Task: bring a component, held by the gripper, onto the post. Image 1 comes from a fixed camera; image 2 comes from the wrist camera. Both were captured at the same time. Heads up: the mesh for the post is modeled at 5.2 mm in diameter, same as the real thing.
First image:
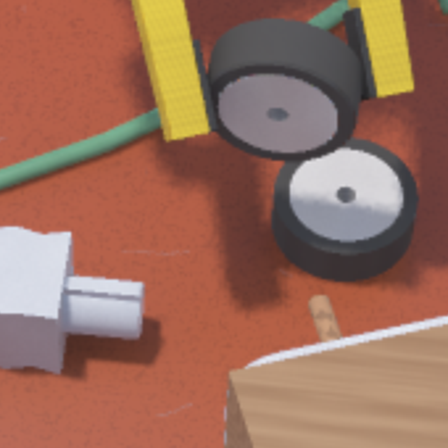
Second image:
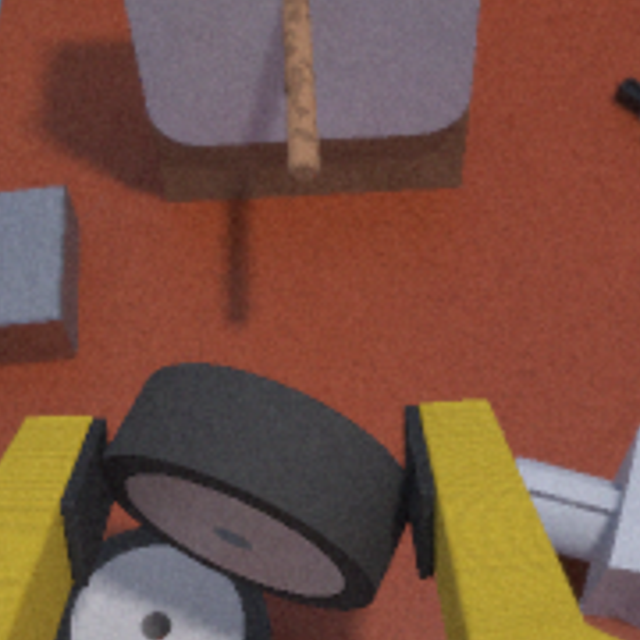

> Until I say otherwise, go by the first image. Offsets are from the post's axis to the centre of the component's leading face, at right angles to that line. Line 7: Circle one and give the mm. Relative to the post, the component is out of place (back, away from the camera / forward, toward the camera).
Forward, toward the camera, 4.5 mm

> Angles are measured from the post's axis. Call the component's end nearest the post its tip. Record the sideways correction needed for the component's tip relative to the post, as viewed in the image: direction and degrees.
Right, 24°

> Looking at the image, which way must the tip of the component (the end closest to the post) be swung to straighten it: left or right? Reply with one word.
right

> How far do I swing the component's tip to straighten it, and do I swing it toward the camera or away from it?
7°, away from the camera

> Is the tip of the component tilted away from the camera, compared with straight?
No

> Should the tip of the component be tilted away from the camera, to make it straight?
Yes

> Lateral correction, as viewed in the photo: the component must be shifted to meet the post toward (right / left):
Left

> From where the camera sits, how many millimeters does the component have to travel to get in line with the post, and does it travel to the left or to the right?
5.9 mm, to the left

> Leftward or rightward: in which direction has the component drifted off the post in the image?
Rightward
